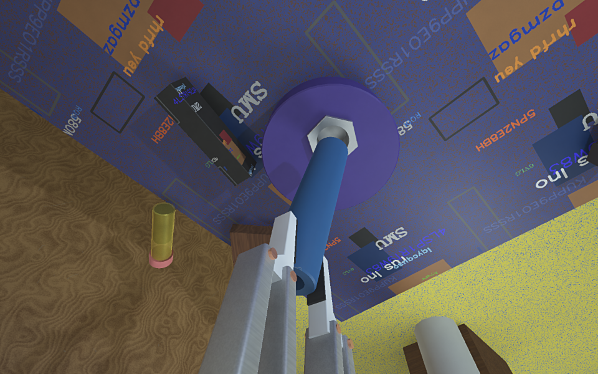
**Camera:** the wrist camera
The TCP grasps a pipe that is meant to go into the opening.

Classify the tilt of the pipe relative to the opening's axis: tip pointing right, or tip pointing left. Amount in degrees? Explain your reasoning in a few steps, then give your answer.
Tip at [331, 151]
50 mm back along its center line: [320, 184]
If it were straight, that would be at [335, 179]
The difference has a component of 16.2 px left
At about 1.33 px/mm, that's 16.2 / 1.33 = 12.2 mm
Its rear end leans asin(12.2 / 50) = 14° that way, so its tip points right
Final answer: 14 degrees right
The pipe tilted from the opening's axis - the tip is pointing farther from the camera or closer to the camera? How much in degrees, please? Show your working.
Tip at [331, 151]
50 mm back along its center line: [320, 184]
If it were straight, that would be at [335, 179]
The difference has a component of 4.1 px farther from the camera
At about 1.13 px/mm, that's 4.1 / 1.13 = 3.6 mm
Its rear end leans asin(3.6 / 50) = 4° that way, so its tip points closer to the camera
Final answer: 4 degrees closer
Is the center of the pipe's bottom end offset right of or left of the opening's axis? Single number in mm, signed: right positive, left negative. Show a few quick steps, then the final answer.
Tip at [331, 151], opening at [332, 141]
Gap along the axis ≈ 23.4 mm
Pushed straight in, it lands at [330, 141]
Its miss has a component of 2.8 px left
Scale that way ≈ 1.03 px/mm
Offset = 2.8 / 1.03 = 2.7 mm
Final answer: -2.7
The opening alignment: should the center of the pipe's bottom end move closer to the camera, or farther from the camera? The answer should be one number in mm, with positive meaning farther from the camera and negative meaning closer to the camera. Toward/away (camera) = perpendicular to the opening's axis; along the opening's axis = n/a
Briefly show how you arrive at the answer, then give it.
Tip at [331, 151], opening at [332, 141]
Gap along the axis ≈ 23.4 mm
Pushed straight in, it lands at [330, 141]
Its miss has a component of 0.1 px farther from the camera
Scale that way ≈ 0.95 px/mm
Offset = 0.1 / 0.95 = 0.1 mm
Final answer: -0.1
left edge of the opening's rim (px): [316, 144]
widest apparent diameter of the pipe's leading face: 33 px
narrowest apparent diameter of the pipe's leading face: 28 px
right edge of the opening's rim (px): [349, 138]
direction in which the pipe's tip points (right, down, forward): [0.26, -0.61, 0.75]
